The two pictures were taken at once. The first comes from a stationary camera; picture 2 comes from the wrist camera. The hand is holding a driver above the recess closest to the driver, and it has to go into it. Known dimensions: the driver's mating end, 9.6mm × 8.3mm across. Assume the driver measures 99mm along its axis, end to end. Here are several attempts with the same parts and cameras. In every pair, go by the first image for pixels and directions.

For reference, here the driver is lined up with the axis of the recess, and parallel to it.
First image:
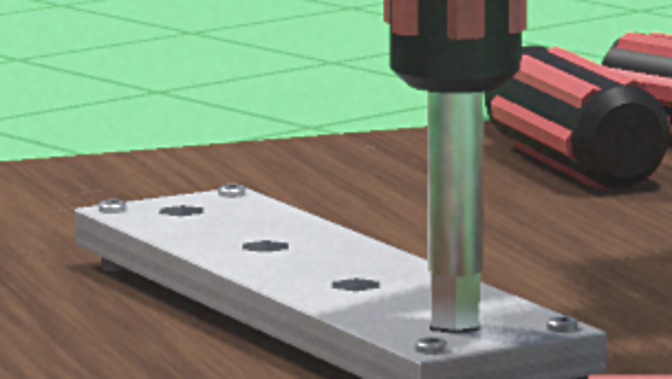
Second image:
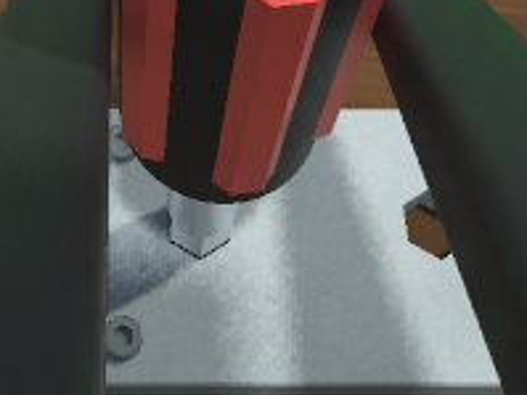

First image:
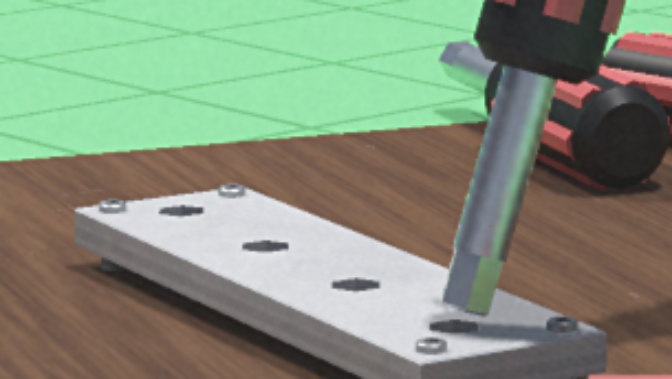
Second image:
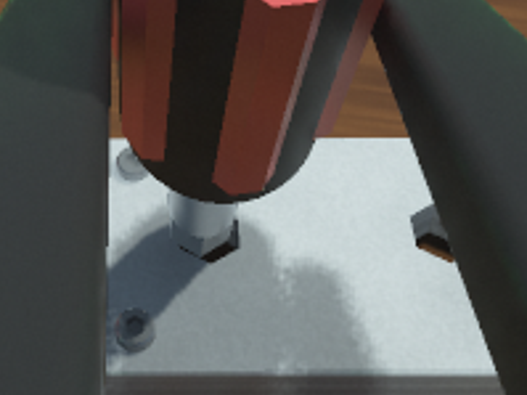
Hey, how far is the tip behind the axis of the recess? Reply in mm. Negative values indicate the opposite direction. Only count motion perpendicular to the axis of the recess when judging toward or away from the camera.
-1.0
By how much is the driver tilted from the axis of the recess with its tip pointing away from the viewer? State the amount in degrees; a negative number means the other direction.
-10
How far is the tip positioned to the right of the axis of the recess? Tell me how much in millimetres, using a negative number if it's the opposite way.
1.4
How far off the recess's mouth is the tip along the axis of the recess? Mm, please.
3.2 mm

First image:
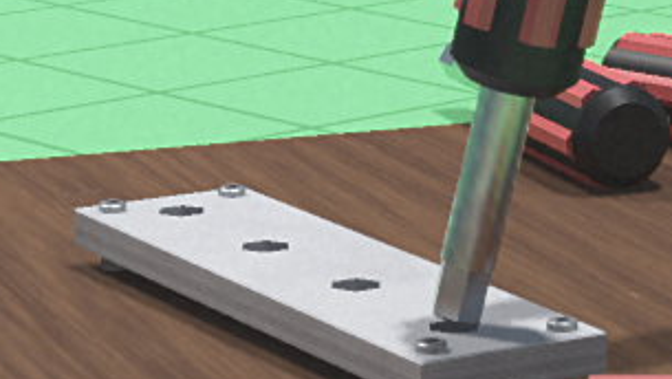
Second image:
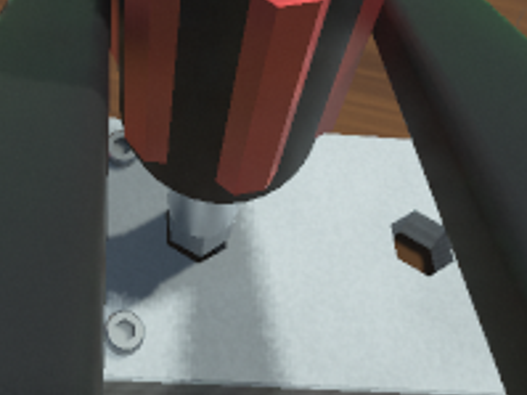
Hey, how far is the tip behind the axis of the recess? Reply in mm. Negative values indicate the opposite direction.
0.0
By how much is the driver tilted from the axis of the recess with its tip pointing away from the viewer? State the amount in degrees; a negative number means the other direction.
3
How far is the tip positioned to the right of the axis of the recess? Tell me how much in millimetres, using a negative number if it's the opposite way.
0.0
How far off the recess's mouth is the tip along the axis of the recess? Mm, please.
1.9 mm
